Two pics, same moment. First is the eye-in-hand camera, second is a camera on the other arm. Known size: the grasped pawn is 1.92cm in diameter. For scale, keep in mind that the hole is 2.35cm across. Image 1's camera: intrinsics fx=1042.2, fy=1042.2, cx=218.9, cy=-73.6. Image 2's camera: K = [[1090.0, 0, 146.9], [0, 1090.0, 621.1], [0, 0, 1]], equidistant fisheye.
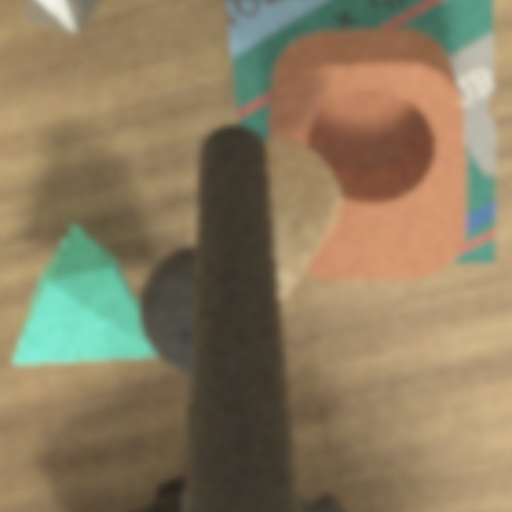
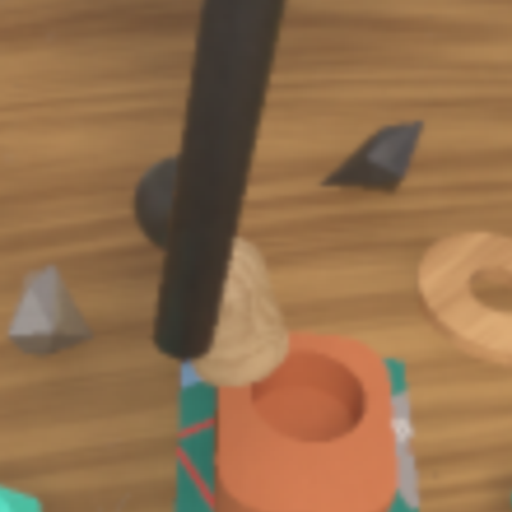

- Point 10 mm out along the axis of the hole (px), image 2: (315, 363)
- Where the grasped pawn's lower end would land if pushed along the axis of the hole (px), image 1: (290, 152)
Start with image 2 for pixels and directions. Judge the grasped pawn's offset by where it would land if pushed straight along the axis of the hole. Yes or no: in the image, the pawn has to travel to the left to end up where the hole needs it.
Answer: No
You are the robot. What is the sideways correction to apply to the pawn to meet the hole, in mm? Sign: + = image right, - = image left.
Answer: +14.4 mm
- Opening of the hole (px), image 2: (308, 395)
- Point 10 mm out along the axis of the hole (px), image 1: (373, 177)
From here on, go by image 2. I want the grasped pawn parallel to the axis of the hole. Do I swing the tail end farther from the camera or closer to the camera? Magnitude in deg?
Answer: 2 degrees closer
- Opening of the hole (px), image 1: (370, 147)
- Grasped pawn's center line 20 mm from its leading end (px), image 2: (211, 274)
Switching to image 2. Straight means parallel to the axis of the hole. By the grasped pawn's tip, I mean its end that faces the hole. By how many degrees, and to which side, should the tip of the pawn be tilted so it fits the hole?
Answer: 19° to the left
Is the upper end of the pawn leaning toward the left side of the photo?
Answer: Yes
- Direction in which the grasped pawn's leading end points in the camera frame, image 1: [0.41, -0.24, 0.88]
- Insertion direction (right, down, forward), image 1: [0.09, -0.31, 0.95]
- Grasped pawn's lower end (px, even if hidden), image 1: (288, 189)
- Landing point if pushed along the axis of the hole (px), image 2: (235, 392)
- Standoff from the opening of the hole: 12.6 mm
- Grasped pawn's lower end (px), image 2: (240, 351)
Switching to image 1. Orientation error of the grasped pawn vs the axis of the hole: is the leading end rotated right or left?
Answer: Right
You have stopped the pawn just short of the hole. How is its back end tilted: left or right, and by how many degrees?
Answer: Left, 19°
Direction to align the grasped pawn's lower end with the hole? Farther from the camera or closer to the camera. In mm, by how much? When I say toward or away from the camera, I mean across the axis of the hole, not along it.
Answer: 0.8 mm closer
